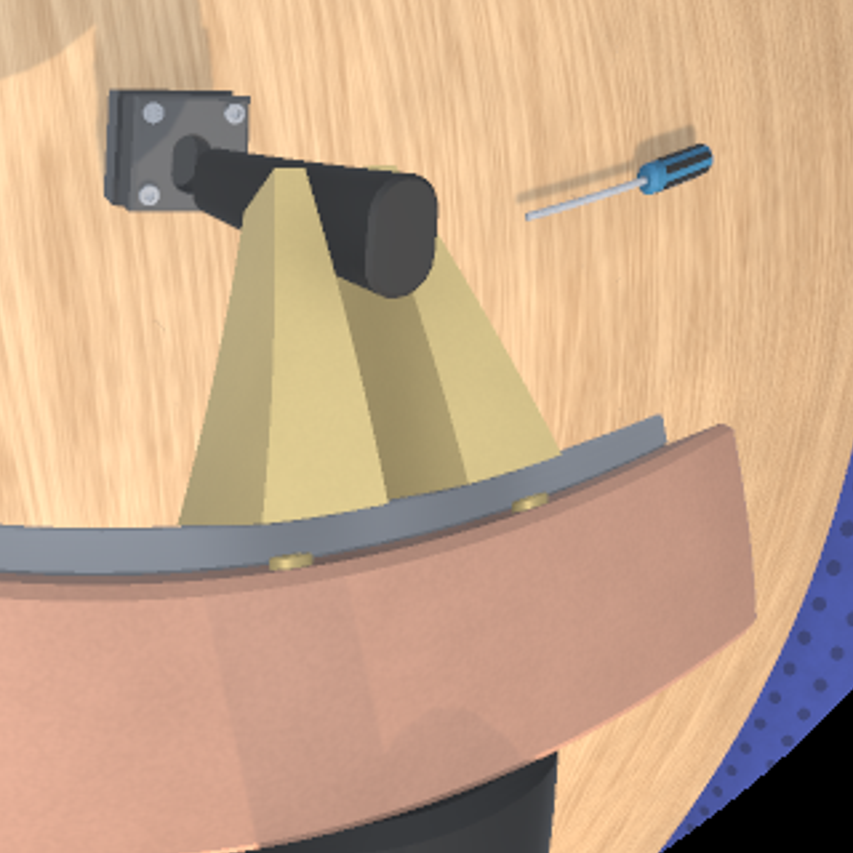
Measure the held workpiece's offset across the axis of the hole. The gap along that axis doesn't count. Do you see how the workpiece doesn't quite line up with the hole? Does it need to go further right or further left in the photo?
It needs to go further right.

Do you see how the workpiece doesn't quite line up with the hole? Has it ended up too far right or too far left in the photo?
It's ended up too far left.

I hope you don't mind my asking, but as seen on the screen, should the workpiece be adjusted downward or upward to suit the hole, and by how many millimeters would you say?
Upward, 1 mm
